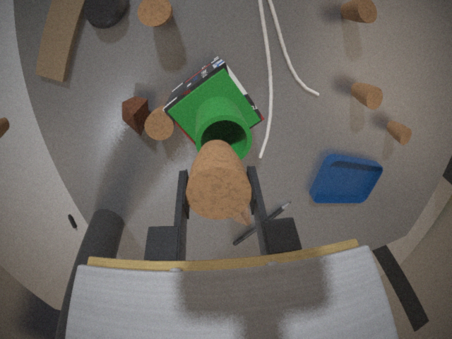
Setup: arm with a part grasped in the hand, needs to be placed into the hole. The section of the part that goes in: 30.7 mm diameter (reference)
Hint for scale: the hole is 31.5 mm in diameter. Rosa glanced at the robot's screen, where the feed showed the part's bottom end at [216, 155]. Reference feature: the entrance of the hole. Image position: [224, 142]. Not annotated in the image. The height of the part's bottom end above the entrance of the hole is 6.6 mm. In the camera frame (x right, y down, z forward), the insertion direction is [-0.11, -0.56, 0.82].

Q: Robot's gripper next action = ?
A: Swing the part's rear end 2° right and 3° to the far side, pivoting on its leading end. Shift the part 6.8 mm right and 5.6 mm to the near side. Then guide it straight in.
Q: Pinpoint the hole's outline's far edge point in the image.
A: [227, 161]
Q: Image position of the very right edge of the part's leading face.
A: [233, 152]
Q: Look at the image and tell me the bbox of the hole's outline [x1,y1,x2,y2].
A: [200, 120, 247, 161]
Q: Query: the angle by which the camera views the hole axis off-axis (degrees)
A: 27°
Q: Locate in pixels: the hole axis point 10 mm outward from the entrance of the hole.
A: [225, 149]
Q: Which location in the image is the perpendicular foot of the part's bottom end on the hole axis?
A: [225, 146]
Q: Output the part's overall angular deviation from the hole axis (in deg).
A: 4°
